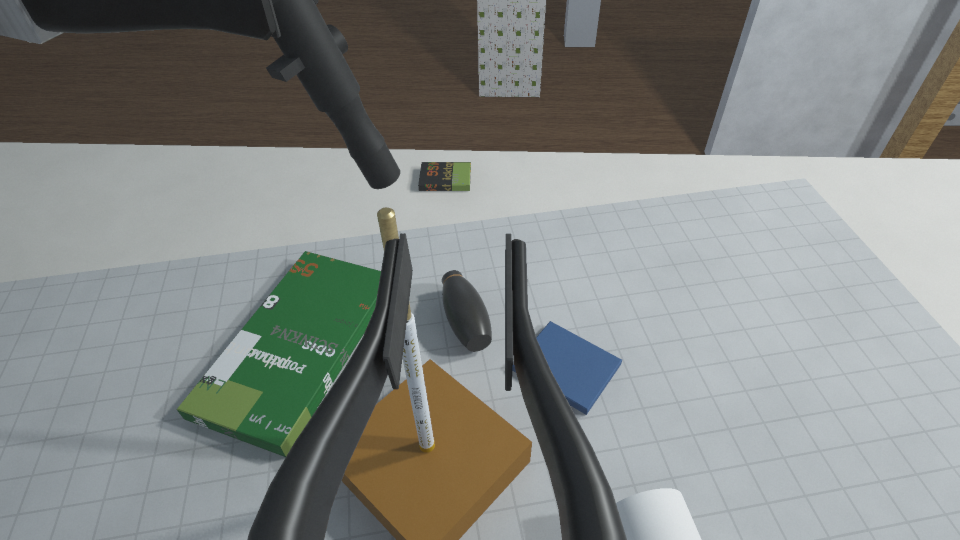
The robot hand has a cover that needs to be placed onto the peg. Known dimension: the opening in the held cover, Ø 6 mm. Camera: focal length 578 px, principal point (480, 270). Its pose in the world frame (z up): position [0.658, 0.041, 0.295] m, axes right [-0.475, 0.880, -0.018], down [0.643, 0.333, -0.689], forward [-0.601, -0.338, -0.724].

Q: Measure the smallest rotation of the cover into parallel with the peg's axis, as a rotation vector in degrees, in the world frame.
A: [-15, -9, 0]

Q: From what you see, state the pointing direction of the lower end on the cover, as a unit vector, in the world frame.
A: [-0.16, 0.26, -0.95]

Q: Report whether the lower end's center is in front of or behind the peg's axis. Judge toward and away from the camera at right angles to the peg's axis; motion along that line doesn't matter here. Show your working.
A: Lower end at (385, 178), peg at (385, 210)
Gap along the axis ≈ 8.3 mm
Pushed straight on, it lands at (388, 199)
Its miss has a component of 11.0 px away from the viewer
Scale that way ≈ 2.03 px/mm
Offset = 11.0 / 2.03 = 5.4 mm
Answer: Behind

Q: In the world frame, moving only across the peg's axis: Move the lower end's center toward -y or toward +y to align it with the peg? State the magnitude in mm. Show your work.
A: Move to the right ≈ -1.7 mm, along [-0.66, 0.76, 0.00]
Move away from the viewer ≈ -5.4 mm, along [-0.76, -0.66, 0.00]
y: -1.7 × 0.76 + -5.4 × -0.66 = 2.3 mm
Answer: 2.3 mm +y
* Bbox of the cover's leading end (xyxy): [369, 166, 400, 189]
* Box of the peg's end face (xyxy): [379, 207, 391, 214]
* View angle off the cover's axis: 58 degrees
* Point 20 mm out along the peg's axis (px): (375, 157)
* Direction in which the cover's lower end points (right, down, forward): [0.32, 0.64, 0.70]
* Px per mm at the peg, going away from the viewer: 2.1
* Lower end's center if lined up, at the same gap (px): (381, 189)
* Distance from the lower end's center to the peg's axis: 5.7 mm
